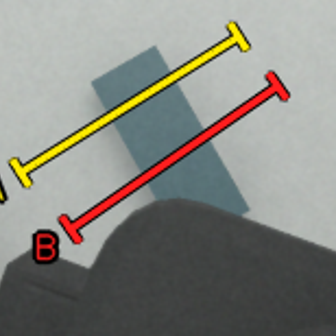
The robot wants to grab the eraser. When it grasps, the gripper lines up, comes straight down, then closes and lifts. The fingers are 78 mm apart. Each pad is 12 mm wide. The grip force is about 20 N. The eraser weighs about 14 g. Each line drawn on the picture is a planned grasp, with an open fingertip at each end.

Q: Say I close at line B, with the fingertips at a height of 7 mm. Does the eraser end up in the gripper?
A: Yes.
